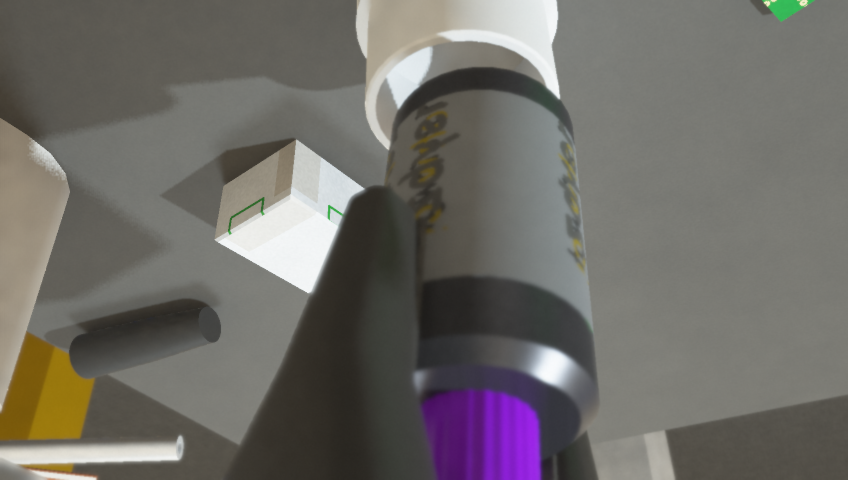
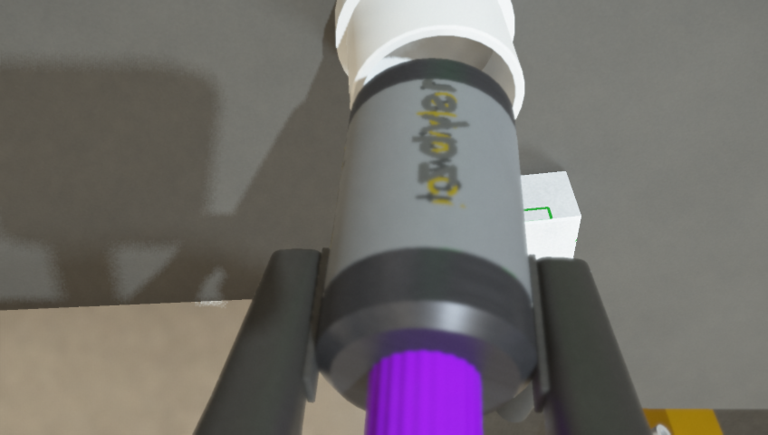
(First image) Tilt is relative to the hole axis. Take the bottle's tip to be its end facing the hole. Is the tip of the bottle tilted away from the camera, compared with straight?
Yes
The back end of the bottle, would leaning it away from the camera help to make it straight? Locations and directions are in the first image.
Yes
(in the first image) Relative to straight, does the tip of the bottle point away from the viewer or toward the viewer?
away
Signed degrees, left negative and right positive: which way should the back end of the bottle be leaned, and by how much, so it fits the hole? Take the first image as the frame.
+4°
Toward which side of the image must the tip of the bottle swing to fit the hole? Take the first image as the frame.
Left
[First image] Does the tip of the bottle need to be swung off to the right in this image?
No.
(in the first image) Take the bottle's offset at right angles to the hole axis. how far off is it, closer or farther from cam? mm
closer, 4.1 mm
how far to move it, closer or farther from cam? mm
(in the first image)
farther, 4.1 mm
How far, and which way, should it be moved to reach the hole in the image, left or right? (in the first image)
2.7 mm left
